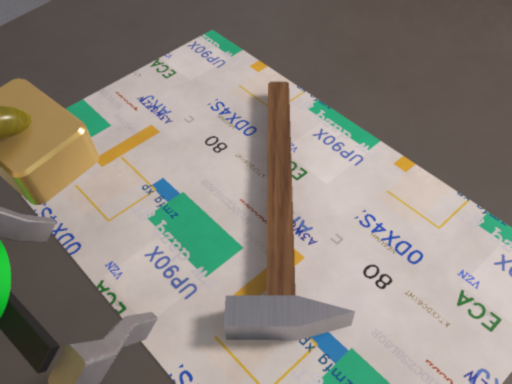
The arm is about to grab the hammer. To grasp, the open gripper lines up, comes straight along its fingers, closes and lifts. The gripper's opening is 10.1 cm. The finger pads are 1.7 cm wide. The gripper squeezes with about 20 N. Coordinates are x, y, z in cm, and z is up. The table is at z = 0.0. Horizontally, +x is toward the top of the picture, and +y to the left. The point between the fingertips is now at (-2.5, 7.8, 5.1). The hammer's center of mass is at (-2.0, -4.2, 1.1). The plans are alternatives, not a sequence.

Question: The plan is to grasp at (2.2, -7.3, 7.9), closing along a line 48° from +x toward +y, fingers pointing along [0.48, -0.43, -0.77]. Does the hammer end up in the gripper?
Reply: No

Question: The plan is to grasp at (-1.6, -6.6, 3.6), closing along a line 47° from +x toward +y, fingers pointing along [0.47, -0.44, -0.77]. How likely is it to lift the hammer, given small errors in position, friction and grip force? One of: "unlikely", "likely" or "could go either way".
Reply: unlikely

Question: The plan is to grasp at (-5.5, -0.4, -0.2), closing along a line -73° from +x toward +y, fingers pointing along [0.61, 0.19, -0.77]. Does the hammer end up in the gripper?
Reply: No.
